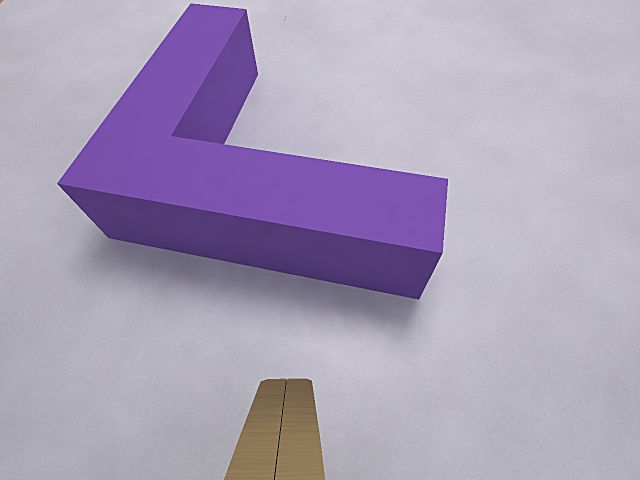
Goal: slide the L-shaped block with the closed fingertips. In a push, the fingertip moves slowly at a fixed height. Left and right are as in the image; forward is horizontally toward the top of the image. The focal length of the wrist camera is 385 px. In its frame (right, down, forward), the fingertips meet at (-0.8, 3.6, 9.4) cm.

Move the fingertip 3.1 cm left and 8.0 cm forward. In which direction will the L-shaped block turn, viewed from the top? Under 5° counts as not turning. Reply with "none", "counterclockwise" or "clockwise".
none

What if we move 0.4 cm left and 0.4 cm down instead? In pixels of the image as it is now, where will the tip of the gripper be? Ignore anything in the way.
(274, 392)

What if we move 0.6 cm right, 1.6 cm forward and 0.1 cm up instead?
(313, 325)

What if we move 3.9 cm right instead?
(449, 388)
